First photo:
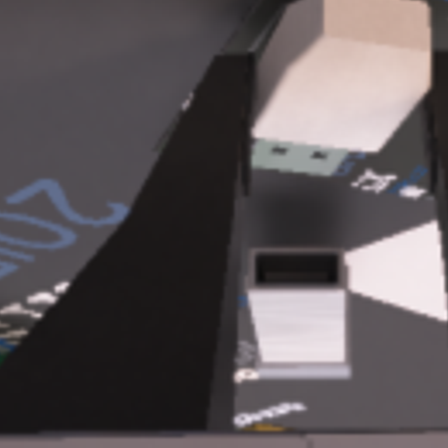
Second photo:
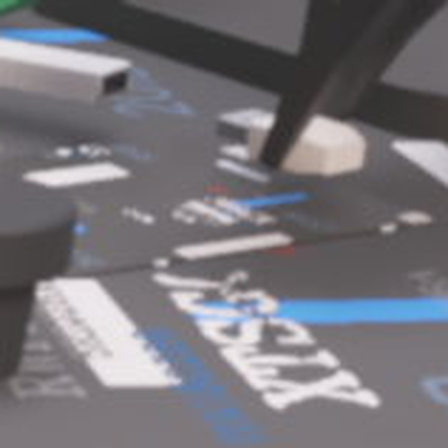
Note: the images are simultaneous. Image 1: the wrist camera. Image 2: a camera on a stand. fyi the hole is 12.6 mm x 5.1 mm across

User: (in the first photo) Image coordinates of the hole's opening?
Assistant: (296, 269)
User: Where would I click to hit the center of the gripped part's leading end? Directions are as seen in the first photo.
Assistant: (287, 155)
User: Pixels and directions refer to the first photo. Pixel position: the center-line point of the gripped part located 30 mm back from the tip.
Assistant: (363, 40)
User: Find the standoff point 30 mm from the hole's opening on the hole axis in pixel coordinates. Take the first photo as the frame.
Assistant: (289, 190)
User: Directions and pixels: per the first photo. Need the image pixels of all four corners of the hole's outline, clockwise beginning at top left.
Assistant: (255, 253), (337, 253), (337, 284), (255, 285)
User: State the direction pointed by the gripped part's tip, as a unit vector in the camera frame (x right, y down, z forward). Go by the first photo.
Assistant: [-0.29, 0.48, 0.83]
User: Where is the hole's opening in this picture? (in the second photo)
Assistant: (114, 83)
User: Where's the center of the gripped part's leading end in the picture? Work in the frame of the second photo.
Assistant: (234, 122)
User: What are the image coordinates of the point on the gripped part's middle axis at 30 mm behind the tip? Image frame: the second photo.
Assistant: (329, 152)
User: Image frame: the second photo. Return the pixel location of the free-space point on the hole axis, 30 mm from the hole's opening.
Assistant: (227, 104)
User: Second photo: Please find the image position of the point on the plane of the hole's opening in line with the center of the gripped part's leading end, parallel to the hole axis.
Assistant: (113, 99)
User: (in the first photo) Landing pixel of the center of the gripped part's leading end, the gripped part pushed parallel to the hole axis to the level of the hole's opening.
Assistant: (295, 244)
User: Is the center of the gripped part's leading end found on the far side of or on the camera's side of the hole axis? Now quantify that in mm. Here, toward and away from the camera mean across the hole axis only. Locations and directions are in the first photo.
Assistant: far side, 4 mm
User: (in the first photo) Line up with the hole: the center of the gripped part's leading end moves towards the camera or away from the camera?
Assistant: towards
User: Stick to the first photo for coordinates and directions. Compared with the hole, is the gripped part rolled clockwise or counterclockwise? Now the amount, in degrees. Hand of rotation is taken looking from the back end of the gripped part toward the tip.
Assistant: counterclockwise, 1°
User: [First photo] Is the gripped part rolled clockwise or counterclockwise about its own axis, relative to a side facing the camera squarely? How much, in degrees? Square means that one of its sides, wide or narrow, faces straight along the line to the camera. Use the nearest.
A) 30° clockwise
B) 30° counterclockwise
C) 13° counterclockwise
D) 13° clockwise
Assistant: B
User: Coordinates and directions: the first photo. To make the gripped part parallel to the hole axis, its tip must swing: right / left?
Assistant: right
